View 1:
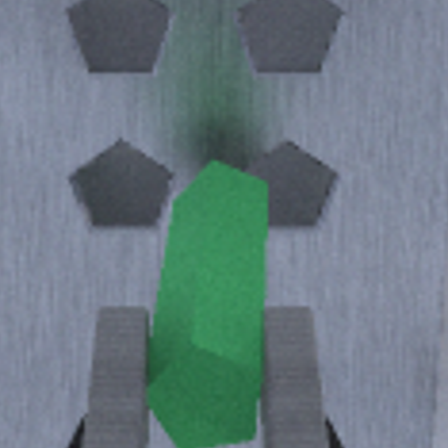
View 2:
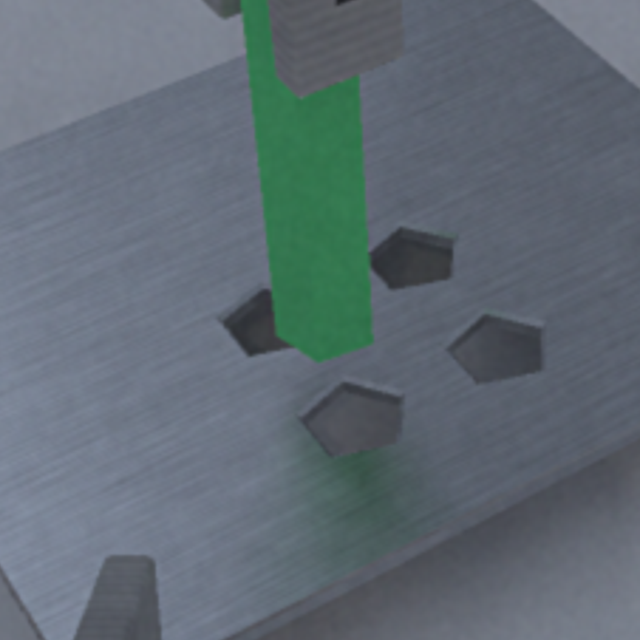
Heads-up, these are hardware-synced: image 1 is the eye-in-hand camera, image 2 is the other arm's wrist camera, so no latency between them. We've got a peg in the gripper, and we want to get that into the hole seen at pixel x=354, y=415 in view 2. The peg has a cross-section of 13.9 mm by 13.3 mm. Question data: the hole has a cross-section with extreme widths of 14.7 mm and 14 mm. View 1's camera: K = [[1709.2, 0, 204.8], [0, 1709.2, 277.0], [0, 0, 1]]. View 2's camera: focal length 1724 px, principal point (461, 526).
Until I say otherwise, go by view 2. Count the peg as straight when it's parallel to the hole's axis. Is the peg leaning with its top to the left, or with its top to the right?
Top to the right
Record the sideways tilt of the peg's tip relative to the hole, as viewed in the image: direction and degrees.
Left, 1.6°
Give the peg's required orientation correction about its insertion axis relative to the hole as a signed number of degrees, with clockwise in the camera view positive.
13.0°
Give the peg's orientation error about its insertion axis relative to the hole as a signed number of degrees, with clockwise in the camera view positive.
-13.0°
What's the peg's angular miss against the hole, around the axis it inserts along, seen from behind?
13.0 degrees counterclockwise
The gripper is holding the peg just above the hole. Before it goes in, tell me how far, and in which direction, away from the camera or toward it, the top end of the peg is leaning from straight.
3.7 degrees, away from the camera
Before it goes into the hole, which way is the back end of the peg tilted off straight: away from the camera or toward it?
The back end is tilted 3.7° away from the camera.
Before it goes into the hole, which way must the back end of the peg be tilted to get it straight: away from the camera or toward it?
The back end must be tilted 3.7° toward the camera.
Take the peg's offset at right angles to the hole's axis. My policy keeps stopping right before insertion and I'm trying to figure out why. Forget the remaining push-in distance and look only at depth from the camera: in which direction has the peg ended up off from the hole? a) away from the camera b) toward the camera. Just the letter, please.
a
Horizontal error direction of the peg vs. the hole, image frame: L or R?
L
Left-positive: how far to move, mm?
-2.4 mm
